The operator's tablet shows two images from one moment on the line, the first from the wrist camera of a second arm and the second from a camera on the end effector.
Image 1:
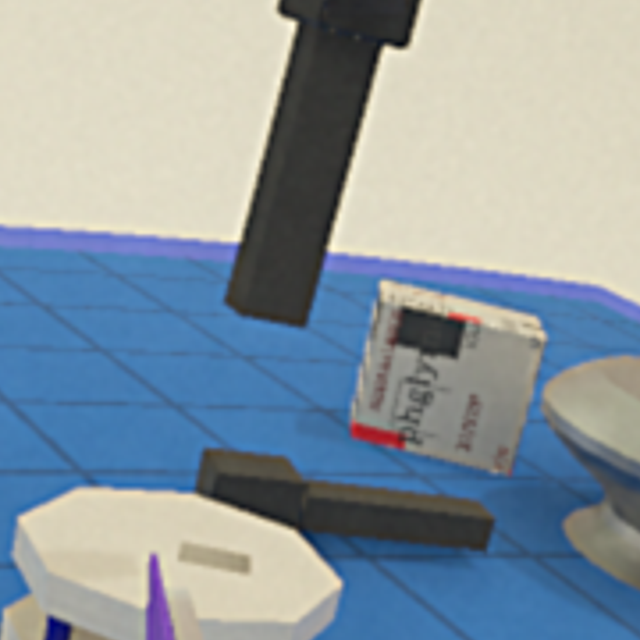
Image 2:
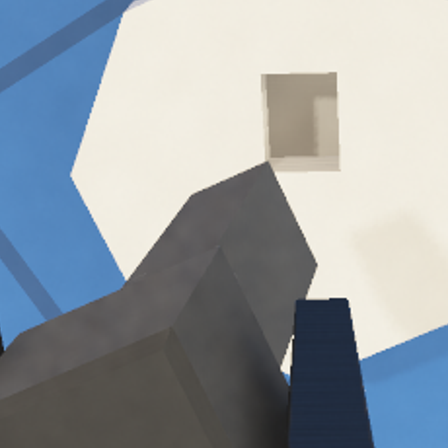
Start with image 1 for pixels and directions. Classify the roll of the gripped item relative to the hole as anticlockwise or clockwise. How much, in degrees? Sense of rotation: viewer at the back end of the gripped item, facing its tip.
23° anticlockwise

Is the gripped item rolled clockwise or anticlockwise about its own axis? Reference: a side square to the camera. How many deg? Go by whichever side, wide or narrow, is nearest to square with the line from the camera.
26° anticlockwise

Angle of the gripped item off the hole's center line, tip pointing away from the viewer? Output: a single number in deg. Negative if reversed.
-3

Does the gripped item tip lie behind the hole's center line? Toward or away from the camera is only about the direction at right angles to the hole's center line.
Yes

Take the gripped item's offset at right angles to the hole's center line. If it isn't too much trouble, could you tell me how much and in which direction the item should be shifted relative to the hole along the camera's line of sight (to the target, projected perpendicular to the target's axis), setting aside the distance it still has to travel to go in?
2.4 mm toward the camera

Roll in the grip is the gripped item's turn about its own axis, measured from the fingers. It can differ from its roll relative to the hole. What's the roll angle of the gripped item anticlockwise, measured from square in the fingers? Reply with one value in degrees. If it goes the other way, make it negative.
23

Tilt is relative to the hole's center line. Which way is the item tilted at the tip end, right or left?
Left
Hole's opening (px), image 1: (214, 558)
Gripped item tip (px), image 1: (264, 316)
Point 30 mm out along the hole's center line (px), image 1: (245, 408)
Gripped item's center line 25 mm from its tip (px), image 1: (300, 183)
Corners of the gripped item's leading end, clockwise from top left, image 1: (222, 303), (285, 315), (305, 329), (241, 317)
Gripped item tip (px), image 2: (255, 229)
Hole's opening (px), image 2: (300, 123)
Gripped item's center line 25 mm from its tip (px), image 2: (221, 291)
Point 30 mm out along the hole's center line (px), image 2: (286, 185)
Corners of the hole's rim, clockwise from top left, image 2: (260, 74), (336, 72), (340, 171), (265, 172)
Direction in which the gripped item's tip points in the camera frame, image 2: [0.06, -0.30, 0.95]
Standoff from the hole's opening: 0.0470 m
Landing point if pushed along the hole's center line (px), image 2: (283, 123)
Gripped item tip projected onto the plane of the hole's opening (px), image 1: (215, 553)

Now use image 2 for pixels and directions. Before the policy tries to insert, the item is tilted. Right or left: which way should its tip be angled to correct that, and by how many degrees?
Left, 3 degrees
